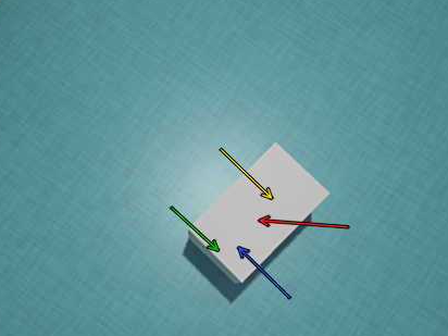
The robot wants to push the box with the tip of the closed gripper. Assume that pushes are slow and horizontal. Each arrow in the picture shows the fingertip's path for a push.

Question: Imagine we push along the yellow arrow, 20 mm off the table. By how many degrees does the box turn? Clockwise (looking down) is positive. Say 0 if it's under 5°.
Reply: 37
